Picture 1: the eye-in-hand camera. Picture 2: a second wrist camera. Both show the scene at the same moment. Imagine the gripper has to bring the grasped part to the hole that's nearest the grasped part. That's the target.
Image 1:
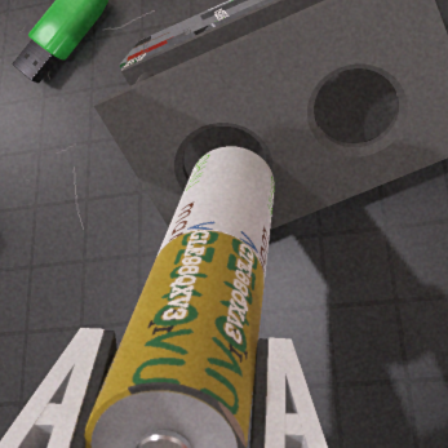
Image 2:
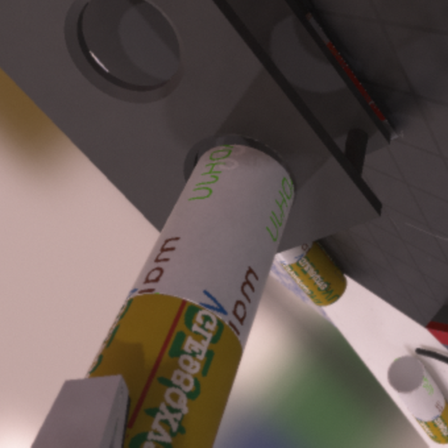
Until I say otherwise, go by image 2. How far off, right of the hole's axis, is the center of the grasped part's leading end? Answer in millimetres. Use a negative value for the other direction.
1

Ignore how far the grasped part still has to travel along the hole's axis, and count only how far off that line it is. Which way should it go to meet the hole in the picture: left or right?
Left

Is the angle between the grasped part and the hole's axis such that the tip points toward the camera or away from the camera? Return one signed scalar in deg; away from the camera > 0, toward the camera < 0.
-3.7

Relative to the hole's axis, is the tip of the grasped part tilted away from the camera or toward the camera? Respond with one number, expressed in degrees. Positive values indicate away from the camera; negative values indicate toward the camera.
-3.7

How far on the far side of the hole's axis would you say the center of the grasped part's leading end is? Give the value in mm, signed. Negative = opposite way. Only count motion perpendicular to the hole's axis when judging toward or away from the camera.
-3
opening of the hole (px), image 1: (223, 167)
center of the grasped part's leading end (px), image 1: (232, 184)
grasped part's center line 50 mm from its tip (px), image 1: (194, 333)
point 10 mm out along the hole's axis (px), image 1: (220, 188)
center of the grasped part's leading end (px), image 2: (244, 183)
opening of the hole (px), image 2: (239, 181)
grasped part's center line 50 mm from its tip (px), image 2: (145, 416)
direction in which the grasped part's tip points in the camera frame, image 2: [0.28, -0.61, 0.74]
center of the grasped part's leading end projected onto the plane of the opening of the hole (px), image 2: (248, 172)
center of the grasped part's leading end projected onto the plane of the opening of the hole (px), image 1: (233, 177)
